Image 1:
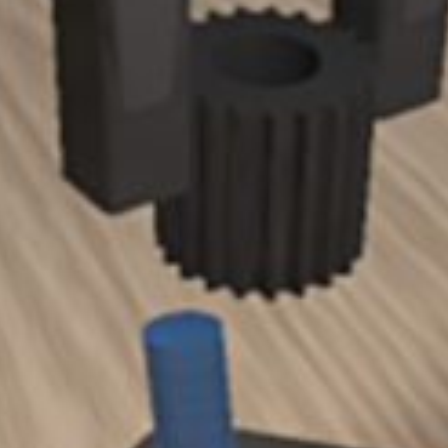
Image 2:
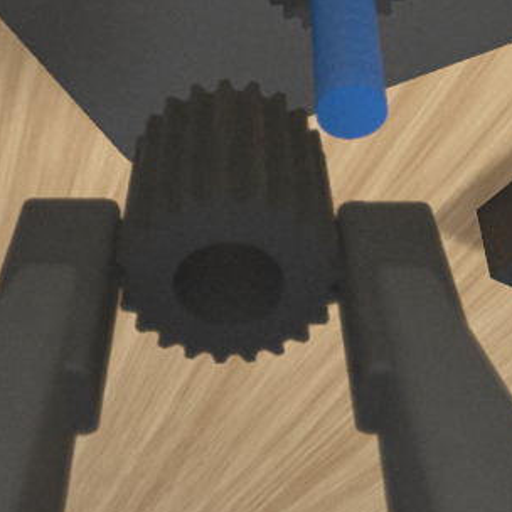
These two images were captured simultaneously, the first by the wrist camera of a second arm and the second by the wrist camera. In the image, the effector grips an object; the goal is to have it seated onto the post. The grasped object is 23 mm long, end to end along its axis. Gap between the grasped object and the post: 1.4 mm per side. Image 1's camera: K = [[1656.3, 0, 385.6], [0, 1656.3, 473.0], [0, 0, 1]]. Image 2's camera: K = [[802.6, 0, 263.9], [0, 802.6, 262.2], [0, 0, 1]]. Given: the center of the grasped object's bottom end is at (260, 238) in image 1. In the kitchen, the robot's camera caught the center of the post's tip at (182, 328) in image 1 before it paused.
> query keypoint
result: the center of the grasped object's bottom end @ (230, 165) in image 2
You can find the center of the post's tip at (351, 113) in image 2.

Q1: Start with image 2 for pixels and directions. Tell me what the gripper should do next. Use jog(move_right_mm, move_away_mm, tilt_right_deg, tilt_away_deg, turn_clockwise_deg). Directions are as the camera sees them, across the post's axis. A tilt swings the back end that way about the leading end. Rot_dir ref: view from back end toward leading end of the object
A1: jog(15.8, -4.6, -2, 12, 0)
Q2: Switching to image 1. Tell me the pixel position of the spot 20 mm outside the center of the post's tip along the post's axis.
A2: (162, 158)
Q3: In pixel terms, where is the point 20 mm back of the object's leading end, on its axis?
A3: (265, 86)
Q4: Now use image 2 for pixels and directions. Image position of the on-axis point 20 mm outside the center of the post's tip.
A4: (362, 234)
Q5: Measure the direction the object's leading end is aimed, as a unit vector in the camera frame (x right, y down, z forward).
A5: [-0.03, -0.65, 0.76]
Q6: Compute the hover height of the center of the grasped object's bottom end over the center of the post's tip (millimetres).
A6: 4.2 mm
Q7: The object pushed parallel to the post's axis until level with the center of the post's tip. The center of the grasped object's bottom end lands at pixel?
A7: (231, 142)
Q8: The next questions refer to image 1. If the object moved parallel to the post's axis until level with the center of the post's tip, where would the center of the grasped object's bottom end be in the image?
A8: (262, 271)
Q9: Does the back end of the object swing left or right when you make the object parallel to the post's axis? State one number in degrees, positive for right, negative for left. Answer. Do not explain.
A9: -5
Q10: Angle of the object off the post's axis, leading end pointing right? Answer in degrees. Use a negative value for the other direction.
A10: -5
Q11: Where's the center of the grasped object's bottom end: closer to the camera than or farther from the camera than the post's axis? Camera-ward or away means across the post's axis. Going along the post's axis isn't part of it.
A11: Farther
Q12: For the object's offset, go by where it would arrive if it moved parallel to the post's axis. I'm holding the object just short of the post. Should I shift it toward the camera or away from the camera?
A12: I should shift it toward the camera.
